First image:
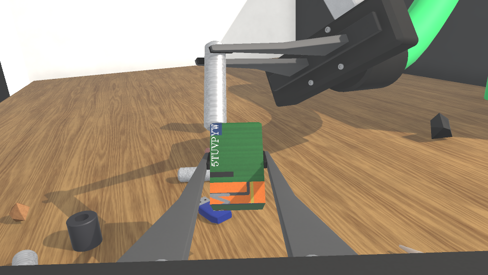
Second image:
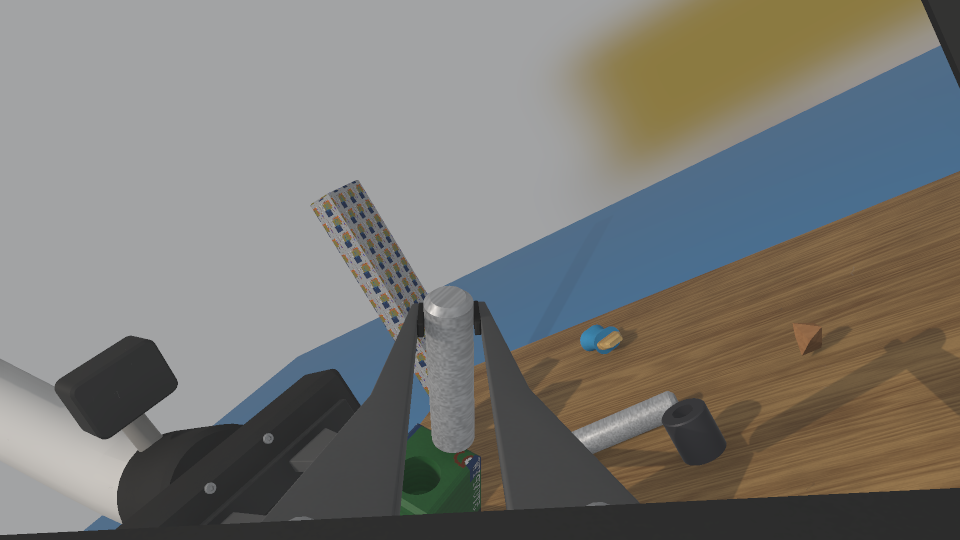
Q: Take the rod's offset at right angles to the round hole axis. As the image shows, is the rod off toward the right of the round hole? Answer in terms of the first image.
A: No

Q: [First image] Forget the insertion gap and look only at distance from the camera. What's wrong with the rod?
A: Too far from the camera.
